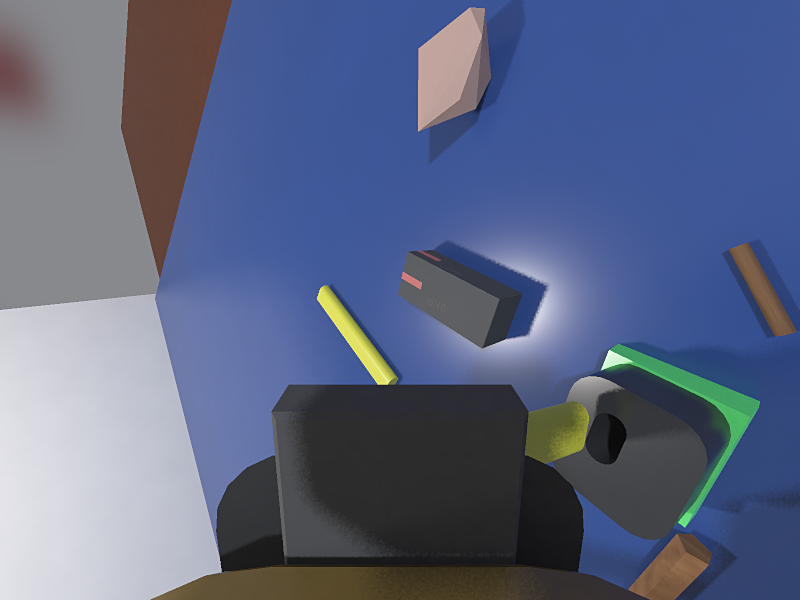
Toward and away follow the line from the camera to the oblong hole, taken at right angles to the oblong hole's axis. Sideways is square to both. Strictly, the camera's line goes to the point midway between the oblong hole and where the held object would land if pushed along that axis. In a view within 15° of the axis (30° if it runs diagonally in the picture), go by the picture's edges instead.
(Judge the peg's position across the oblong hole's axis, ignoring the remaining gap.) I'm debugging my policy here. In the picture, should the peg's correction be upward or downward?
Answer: Downward
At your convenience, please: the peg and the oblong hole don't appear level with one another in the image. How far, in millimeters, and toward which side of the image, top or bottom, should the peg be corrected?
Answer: Toward the bottom, 8.2 mm
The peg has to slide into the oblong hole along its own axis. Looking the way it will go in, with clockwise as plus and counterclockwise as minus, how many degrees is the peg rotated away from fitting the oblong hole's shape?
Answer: -10.9°
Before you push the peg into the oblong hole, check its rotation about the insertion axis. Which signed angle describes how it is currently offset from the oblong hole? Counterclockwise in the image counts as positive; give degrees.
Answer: +10.9°
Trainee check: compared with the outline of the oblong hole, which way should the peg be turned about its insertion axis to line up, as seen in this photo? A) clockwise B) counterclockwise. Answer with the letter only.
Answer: A
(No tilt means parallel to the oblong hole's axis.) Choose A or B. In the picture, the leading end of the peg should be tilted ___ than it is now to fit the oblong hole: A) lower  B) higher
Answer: B
